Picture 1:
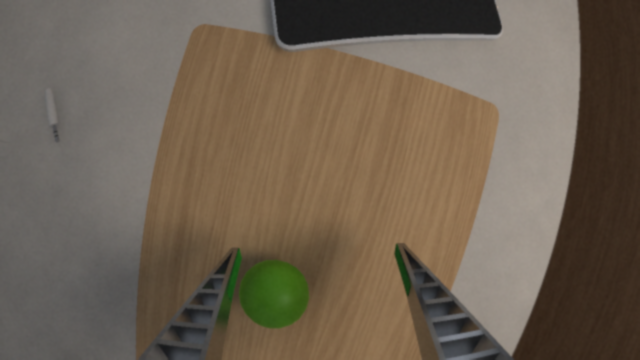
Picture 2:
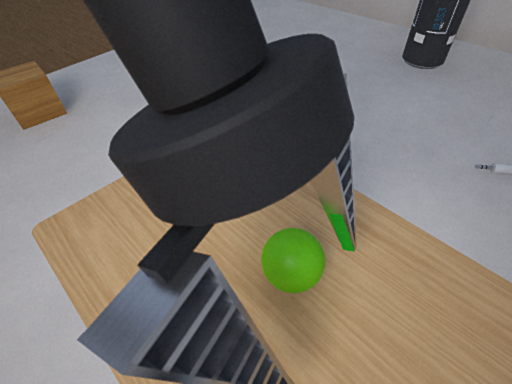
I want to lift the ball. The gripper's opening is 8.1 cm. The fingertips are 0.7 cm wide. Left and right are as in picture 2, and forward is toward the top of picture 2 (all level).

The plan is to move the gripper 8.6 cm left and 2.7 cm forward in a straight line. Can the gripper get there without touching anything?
No.
